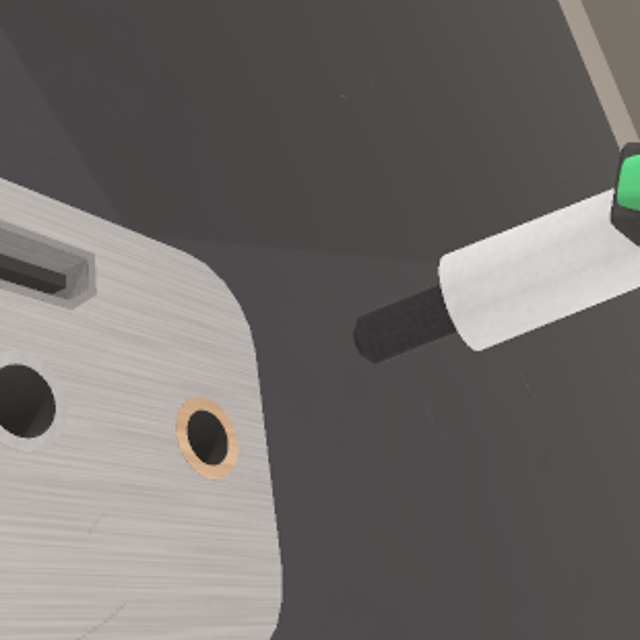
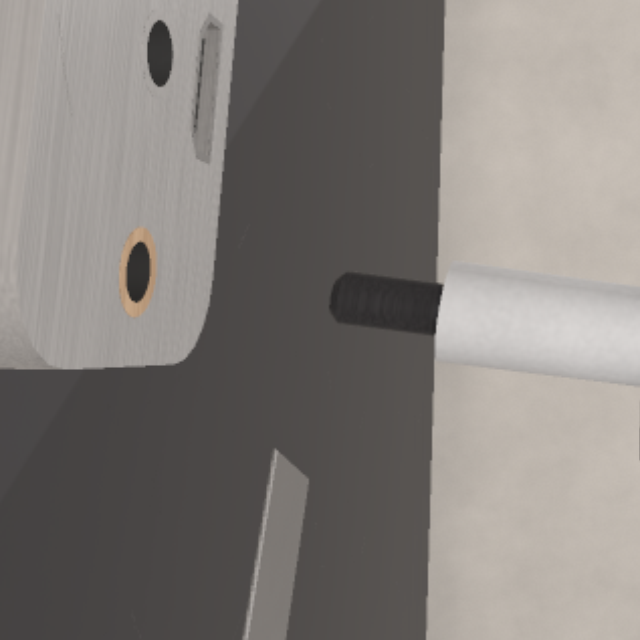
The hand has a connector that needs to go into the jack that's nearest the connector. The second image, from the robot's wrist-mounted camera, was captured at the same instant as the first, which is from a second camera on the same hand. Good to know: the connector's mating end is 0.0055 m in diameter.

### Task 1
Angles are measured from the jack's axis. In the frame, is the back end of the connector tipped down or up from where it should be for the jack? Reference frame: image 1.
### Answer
down
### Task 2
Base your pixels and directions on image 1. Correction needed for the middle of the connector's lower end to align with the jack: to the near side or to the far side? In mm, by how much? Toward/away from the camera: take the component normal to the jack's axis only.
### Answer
2.9 mm to the near side
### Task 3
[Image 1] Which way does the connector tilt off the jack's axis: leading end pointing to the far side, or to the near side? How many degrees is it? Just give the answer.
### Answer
5 deg to the near side
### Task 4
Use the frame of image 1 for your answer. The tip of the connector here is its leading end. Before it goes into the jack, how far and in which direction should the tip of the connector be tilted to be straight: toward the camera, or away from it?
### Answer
5° away from the camera
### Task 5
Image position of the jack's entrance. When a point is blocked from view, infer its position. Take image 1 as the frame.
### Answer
(207,437)
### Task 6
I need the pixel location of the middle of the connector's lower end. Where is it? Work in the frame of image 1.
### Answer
(362,342)
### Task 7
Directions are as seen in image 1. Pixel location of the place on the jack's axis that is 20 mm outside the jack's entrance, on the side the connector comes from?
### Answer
(382,355)
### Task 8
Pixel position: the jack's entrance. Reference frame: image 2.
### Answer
(138,272)
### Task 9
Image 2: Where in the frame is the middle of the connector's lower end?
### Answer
(335,296)
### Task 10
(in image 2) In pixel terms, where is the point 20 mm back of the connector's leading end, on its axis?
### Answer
(533,322)
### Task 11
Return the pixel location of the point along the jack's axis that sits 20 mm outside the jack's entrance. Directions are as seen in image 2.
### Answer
(358,279)
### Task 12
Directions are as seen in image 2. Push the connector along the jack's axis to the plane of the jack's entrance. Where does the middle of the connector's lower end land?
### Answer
(149,290)
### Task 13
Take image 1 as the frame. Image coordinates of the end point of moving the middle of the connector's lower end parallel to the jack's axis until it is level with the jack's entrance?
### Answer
(216,410)
